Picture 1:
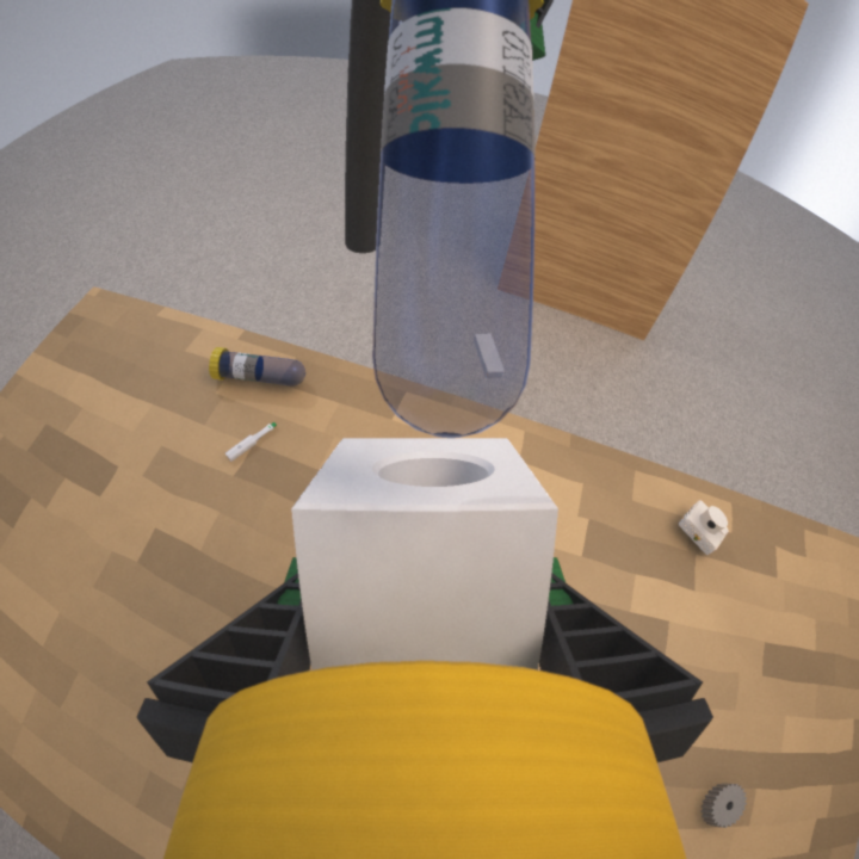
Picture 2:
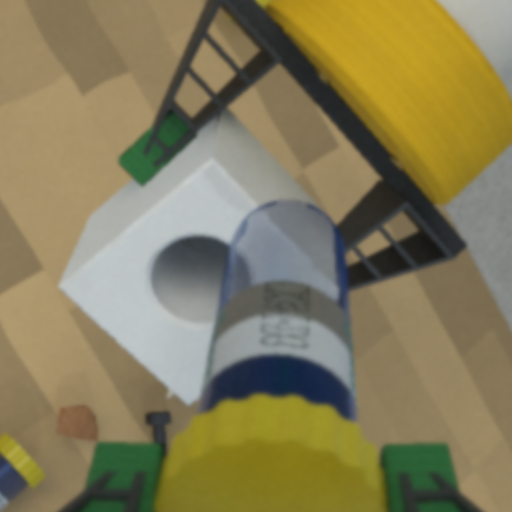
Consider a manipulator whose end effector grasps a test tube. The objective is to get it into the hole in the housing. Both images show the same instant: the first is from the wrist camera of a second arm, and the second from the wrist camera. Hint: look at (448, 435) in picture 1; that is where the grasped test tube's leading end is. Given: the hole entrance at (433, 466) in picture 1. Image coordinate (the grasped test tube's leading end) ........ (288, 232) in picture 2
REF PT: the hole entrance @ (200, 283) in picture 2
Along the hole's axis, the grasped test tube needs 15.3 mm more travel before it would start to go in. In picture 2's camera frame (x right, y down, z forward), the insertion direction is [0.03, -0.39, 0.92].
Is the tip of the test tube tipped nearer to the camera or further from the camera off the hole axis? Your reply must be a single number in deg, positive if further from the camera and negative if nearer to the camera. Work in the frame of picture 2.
0
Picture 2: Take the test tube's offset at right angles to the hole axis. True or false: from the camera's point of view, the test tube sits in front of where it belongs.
True
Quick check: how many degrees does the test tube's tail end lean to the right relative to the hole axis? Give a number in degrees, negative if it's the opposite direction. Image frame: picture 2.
-2
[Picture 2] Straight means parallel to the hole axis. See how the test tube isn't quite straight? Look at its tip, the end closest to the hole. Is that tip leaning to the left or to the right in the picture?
Right
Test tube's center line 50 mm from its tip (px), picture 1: (457, 149)
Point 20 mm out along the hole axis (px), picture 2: (193, 323)
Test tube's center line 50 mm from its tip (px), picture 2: (281, 347)
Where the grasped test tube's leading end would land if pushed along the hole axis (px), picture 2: (287, 206)
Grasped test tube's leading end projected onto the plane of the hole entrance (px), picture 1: (447, 517)
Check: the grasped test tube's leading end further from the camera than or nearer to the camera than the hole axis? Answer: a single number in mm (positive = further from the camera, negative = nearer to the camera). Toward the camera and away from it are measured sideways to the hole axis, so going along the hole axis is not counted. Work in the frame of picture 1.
-32
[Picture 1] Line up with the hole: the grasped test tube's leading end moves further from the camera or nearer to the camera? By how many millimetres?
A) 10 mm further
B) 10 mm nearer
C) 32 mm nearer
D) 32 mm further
D
